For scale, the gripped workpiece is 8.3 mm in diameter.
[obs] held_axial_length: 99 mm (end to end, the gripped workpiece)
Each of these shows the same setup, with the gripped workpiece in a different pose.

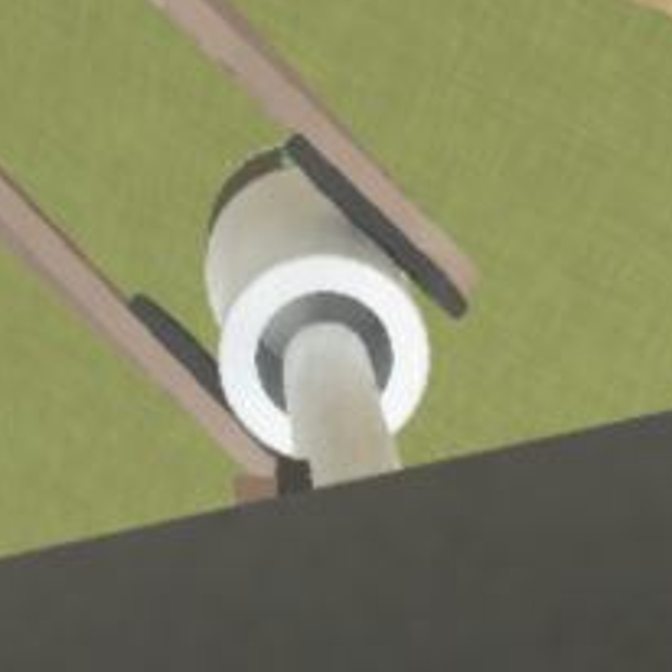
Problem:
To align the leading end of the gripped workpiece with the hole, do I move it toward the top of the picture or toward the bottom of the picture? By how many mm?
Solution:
0.0 mm
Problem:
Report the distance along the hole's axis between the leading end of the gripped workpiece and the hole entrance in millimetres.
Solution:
Can't tell exactly when looking along the axis: about 0 to 8 mm. A look from the side would help.

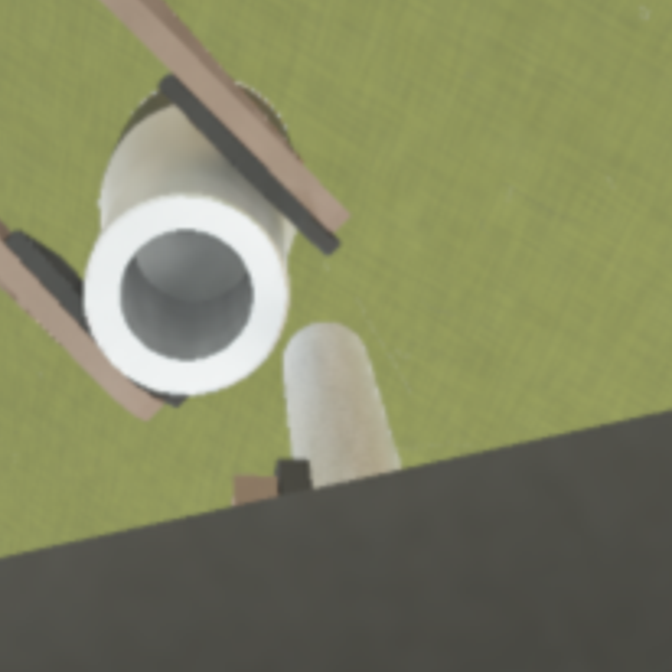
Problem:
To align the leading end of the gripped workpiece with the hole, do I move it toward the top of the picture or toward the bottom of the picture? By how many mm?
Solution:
4.8 mm up
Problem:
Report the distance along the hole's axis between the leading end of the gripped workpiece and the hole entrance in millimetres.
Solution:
Can't tell exactly when looking along the axis: about 0 to 15 mm. A look from the side would help.

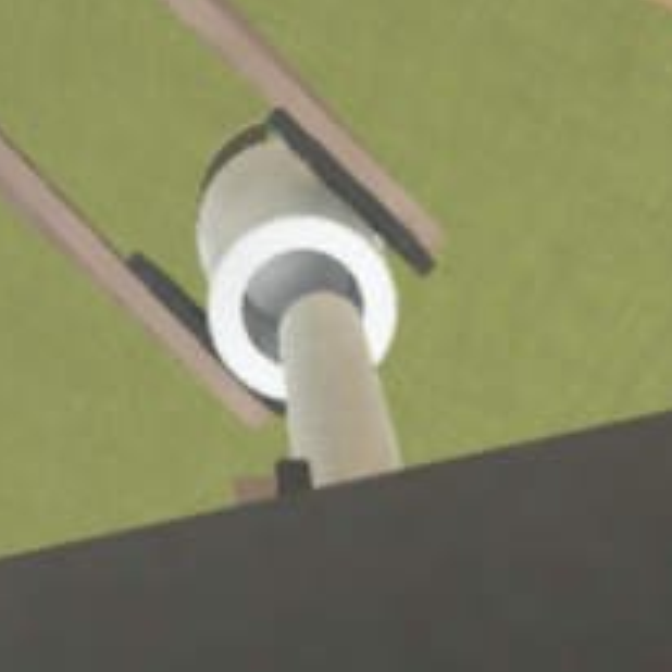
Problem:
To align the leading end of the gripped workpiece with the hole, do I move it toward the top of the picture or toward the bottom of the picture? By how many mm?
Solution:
2.8 mm down
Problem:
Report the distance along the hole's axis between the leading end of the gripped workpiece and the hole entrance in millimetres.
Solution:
Can't tell exactly when looking along the axis: about 8 to 34 mm. A look from the side would help.

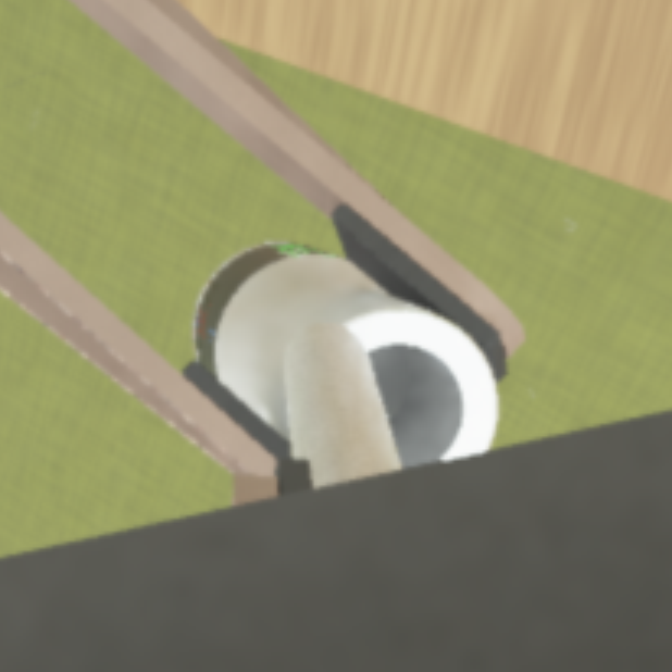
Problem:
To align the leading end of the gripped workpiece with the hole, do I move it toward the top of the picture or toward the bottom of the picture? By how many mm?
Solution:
5.5 mm down
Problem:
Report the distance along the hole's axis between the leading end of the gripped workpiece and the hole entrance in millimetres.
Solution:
Can't tell exactly when looking along the axis: about 0 to 12 mm. A look from the side would help.

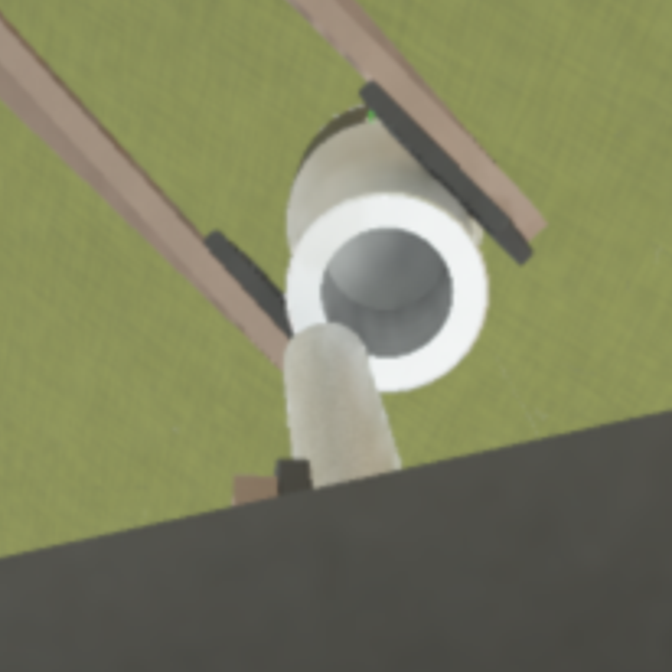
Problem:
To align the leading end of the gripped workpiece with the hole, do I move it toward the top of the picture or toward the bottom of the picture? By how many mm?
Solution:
4.9 mm up
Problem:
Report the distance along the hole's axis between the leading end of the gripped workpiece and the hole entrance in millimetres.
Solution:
Can't tell exactly when looking along the axis: about 0 to 19 mm. A look from the side would help.

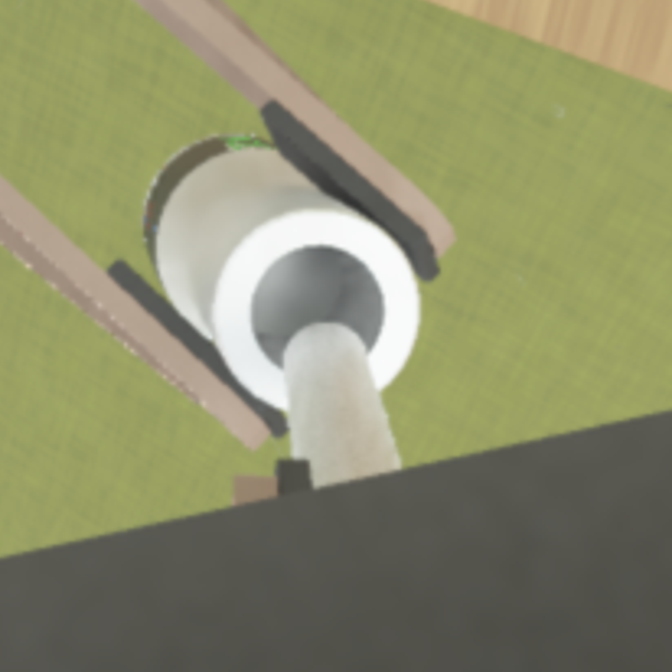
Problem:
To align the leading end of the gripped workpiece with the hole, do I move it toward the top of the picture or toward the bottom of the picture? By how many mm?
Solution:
4.2 mm up
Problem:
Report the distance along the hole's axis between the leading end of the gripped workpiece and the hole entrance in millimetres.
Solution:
Can't tell exactly when looking along the axis: about 0 to 12 mm. A look from the side would help.

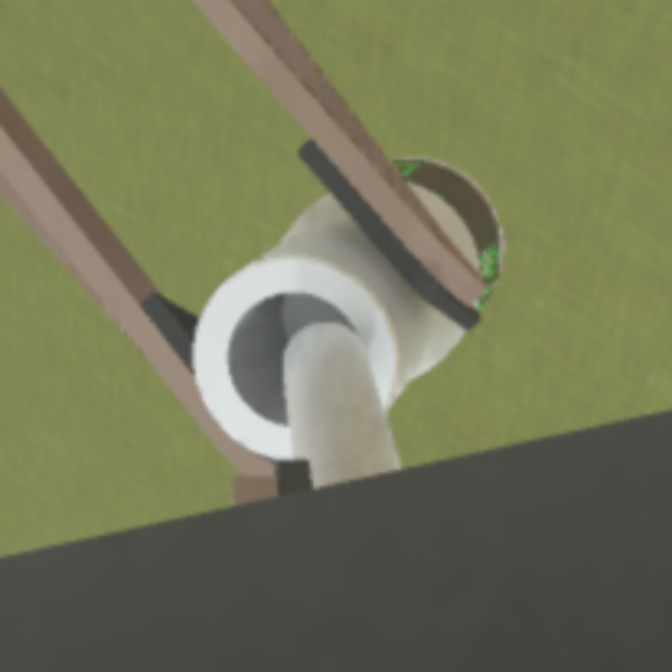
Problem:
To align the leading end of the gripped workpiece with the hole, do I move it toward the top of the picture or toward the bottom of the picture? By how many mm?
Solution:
0.3 mm down
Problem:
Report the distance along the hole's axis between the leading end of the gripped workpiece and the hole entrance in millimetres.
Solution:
Can't tell exactly when looking along the axis: about 0 to 9 mm. A look from the side would help.

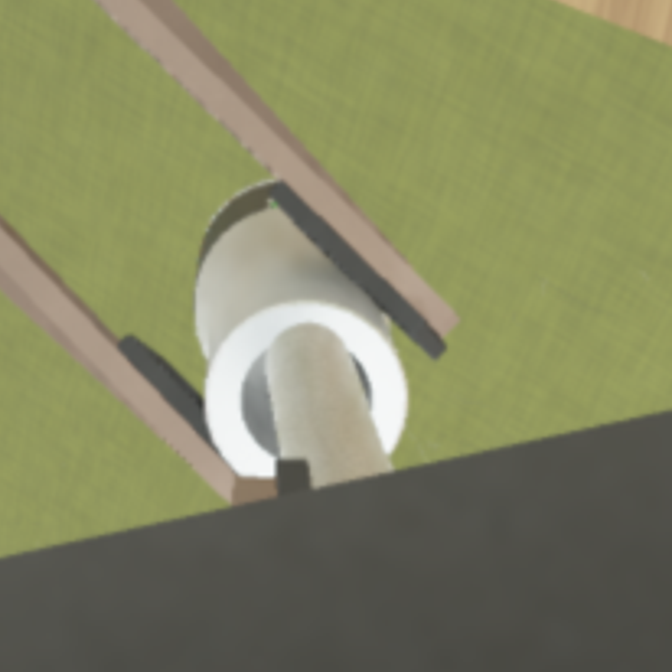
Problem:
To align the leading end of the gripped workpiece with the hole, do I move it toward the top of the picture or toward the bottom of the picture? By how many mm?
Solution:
5.8 mm down
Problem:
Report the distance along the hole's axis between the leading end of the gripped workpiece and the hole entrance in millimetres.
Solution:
Can't tell exactly when looking along the axis: about 0 to 15 mm. A look from the side would help.
